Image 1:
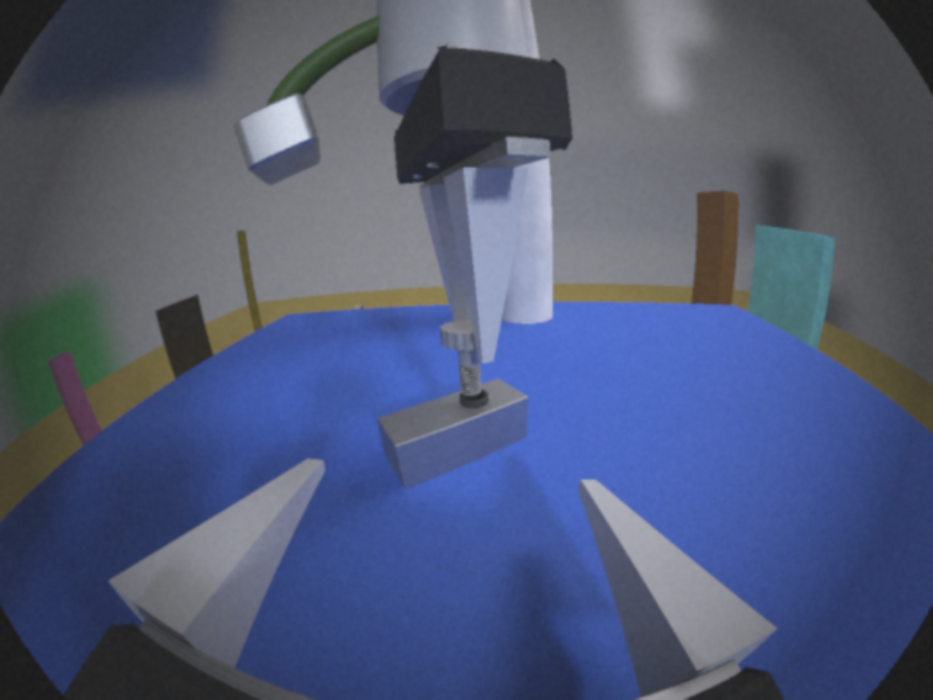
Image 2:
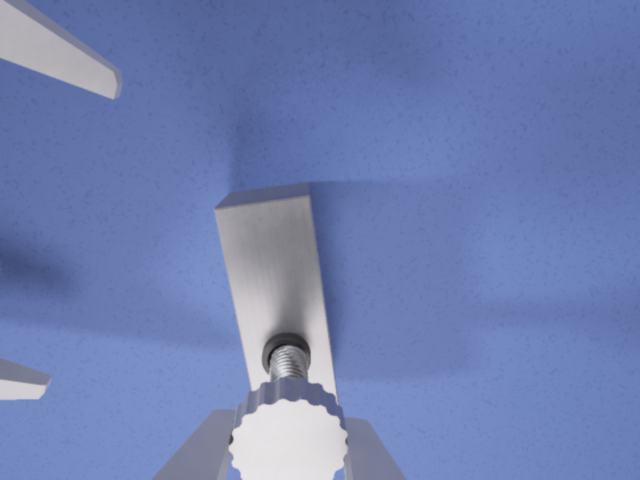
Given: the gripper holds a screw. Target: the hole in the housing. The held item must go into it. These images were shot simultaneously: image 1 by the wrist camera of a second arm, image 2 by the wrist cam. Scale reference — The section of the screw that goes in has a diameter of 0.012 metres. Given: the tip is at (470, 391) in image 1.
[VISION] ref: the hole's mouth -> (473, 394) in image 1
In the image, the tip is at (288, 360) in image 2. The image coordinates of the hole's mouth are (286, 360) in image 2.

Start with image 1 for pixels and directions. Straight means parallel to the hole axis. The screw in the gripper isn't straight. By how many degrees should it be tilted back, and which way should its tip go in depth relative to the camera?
2.6°, tip away from the camera

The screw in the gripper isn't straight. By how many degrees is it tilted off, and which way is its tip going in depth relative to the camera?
2.6°, tip toward the camera

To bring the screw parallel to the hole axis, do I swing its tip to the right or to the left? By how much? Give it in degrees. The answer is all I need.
right, 1.0 degrees
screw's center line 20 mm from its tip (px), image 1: (469, 357)
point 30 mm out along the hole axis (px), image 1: (470, 344)
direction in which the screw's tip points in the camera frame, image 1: [0.04, 0.94, 0.33]
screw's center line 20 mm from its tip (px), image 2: (289, 401)
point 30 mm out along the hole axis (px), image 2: (282, 423)
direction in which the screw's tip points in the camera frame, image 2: [-0.06, -0.31, 0.95]
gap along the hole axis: 2.3 mm
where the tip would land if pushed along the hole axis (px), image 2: (288, 356)
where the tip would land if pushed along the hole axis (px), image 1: (470, 394)

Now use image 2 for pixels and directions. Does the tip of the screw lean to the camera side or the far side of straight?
It leans to the camera side, by 1.8°.

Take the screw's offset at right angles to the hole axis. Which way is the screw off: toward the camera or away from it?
Toward the camera, 1.6 mm.

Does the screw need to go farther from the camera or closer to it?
Farther from the camera, by 1.6 mm.

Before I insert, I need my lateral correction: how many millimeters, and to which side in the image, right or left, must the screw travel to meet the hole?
0.8 mm, left

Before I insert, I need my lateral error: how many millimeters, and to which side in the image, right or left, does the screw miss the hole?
0.8 mm, right
